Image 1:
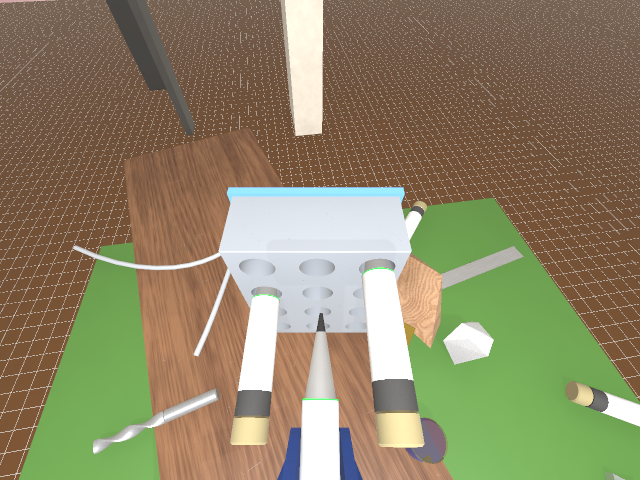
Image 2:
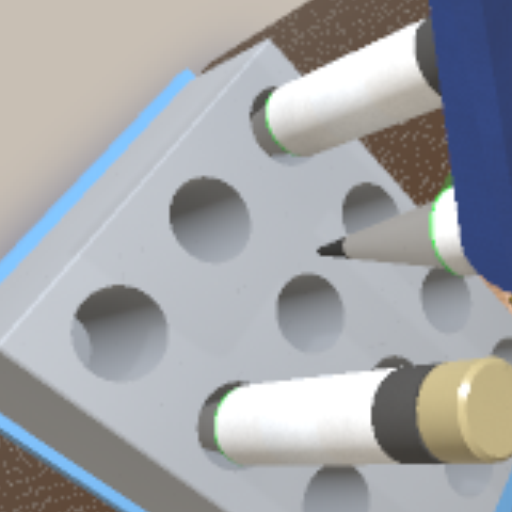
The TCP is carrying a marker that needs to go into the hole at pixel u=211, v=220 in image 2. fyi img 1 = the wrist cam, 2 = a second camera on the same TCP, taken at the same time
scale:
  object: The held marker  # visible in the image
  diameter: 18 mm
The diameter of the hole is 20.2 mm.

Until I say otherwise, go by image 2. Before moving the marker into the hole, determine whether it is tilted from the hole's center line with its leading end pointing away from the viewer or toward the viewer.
toward
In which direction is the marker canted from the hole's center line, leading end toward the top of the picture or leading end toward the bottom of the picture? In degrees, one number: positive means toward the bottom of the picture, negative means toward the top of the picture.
-4
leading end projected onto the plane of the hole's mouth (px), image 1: (321, 282)
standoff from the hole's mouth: 19.6 mm
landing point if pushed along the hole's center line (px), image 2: (270, 264)
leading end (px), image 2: (320, 251)
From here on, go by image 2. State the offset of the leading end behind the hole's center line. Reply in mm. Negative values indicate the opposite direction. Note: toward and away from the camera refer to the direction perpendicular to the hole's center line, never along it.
11.2
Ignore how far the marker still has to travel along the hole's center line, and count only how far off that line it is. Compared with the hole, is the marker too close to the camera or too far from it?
Too far
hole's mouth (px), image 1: (317, 268)
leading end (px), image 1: (321, 313)
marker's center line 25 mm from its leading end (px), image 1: (320, 360)
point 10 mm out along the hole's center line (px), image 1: (317, 284)
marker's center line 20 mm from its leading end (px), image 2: (382, 242)
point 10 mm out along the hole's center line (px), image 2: (235, 211)
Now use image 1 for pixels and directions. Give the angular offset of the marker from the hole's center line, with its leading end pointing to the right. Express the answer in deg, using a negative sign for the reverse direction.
1
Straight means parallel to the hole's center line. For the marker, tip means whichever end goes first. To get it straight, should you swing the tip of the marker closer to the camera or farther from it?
farther
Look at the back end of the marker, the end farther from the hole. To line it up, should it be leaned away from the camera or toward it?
Toward it
